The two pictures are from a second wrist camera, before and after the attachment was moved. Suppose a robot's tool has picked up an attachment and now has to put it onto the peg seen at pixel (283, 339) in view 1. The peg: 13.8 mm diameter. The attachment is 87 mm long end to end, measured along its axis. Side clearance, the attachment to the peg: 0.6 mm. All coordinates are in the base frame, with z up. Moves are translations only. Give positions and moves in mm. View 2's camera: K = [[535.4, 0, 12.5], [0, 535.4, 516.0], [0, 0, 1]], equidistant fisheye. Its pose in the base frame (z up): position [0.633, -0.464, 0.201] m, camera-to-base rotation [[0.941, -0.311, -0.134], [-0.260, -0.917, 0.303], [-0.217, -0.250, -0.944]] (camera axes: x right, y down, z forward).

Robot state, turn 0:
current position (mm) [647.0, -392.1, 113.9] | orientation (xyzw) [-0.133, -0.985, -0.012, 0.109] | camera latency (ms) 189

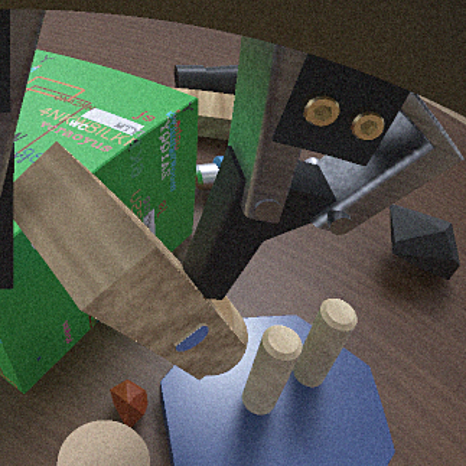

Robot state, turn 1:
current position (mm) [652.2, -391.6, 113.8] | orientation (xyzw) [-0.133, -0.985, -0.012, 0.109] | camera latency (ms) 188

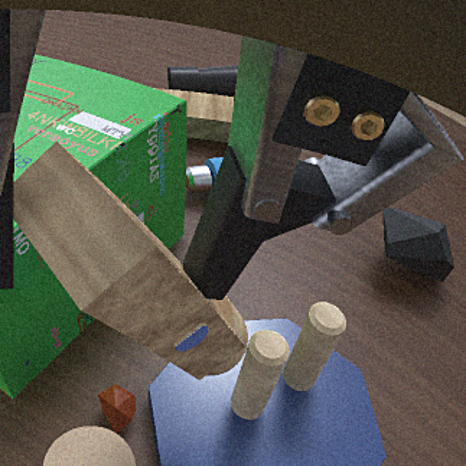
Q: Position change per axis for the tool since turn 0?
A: [5.2, 0.5, -0.1]
